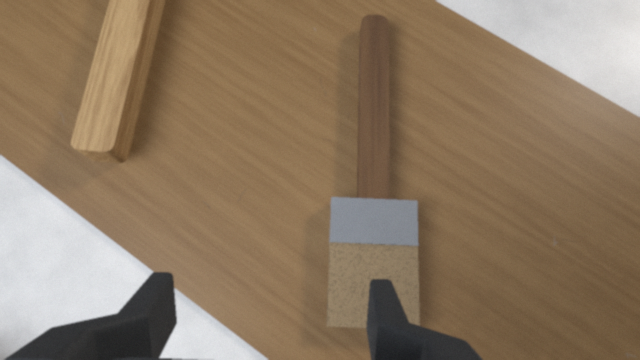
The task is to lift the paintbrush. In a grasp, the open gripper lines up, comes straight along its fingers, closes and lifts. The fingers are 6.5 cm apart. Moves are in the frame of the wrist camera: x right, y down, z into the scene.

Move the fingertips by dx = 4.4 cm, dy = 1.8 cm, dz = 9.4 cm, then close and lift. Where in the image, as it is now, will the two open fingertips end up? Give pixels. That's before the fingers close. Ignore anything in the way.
[310, 285] and [428, 288]

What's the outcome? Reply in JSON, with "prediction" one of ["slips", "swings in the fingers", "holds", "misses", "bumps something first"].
{"prediction": "holds"}
